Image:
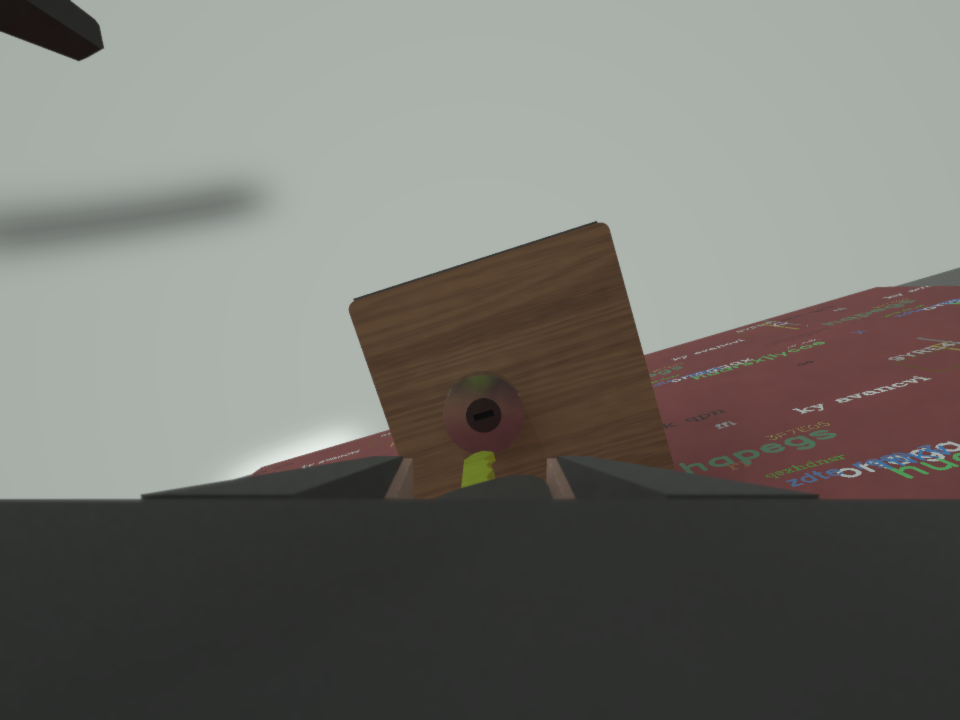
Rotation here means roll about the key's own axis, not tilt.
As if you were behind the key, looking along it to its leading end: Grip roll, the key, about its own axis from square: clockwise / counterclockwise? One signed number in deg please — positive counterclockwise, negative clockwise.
16
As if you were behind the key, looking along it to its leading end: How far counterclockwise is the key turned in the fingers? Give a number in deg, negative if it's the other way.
16
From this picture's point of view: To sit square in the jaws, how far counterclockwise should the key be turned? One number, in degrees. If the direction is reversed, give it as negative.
-16
